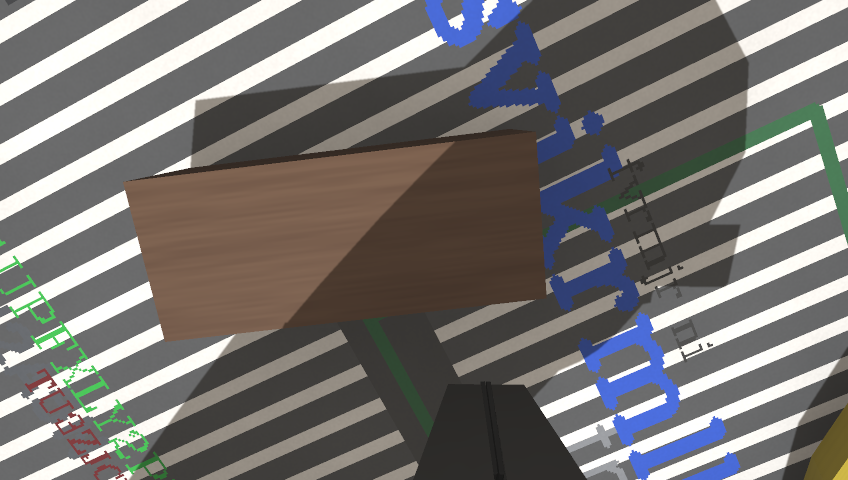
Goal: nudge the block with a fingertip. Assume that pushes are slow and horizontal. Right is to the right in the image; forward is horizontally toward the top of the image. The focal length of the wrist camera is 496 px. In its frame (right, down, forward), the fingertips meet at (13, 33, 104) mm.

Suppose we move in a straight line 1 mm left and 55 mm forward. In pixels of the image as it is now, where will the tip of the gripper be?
(486, 129)

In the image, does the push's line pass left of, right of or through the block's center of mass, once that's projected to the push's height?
Right of it

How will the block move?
It slides, and turns counterclockwise by about 45° (seen from above).

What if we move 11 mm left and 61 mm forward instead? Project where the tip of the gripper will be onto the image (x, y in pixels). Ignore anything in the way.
(430, 94)

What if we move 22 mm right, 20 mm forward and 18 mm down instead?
(570, 281)

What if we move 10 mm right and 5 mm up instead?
(535, 411)
